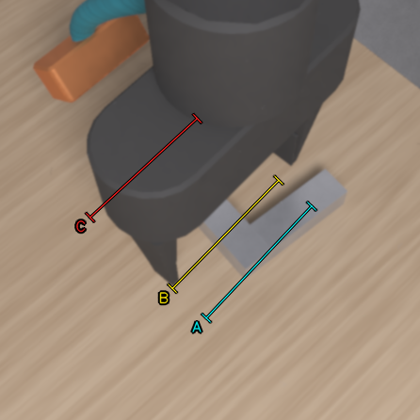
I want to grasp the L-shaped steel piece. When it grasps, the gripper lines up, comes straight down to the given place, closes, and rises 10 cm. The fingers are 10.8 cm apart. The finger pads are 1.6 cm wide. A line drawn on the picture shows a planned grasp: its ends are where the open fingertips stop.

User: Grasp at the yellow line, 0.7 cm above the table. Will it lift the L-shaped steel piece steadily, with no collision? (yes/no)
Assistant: yes
